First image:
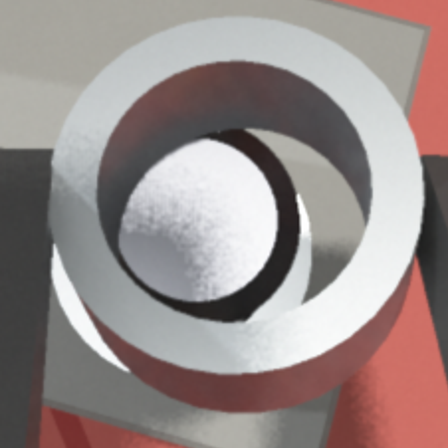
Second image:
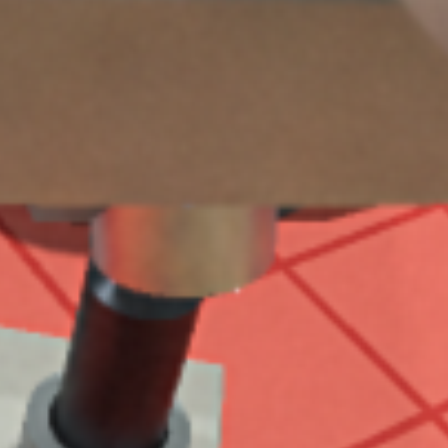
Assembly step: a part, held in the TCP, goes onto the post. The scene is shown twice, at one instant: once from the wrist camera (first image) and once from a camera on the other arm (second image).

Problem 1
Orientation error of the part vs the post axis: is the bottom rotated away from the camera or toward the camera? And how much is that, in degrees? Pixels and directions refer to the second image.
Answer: 9° toward
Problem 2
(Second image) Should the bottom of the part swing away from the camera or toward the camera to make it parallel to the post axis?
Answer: away
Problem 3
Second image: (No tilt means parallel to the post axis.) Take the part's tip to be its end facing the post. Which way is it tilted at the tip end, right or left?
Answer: right
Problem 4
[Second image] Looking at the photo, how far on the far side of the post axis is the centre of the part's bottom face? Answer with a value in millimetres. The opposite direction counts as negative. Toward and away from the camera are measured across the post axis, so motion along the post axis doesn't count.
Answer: -1
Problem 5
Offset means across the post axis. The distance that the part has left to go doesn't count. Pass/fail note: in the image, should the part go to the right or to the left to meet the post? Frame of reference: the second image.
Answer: To the left
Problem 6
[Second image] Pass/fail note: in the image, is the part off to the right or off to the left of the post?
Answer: Off to the right
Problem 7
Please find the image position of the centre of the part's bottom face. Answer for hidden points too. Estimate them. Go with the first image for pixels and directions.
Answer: (241, 245)
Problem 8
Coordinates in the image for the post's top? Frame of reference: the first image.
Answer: (195, 219)
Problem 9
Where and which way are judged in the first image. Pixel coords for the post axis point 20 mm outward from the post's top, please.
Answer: (209, 189)
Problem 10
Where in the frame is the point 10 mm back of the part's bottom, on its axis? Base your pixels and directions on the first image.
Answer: (235, 201)
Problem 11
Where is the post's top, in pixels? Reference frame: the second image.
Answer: (149, 267)
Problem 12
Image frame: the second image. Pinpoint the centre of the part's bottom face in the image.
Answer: (182, 250)
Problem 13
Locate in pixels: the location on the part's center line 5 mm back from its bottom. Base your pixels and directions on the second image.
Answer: (184, 216)
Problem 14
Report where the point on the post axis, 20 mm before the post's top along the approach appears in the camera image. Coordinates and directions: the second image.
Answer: (178, 147)
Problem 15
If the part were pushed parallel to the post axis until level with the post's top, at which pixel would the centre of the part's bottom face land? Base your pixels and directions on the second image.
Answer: (175, 278)
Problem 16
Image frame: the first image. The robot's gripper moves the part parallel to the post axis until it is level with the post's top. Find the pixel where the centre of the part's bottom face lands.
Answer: (236, 250)
